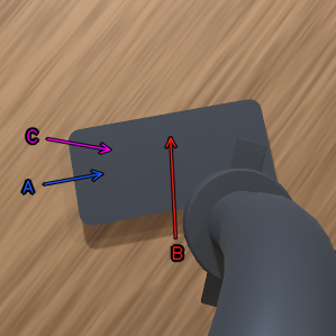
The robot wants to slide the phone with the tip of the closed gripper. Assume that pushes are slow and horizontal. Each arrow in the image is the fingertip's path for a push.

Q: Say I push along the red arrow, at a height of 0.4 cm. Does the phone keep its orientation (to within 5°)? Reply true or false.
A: true
